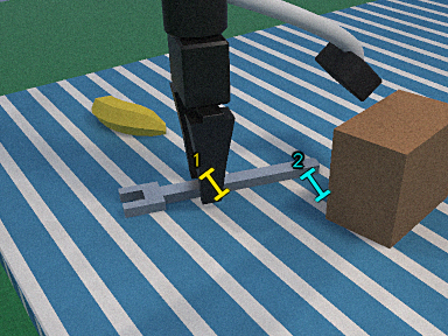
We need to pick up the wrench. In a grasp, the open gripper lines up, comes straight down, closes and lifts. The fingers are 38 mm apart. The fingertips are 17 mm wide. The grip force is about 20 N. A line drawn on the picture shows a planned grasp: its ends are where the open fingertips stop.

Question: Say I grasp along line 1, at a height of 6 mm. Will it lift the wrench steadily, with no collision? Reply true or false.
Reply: true
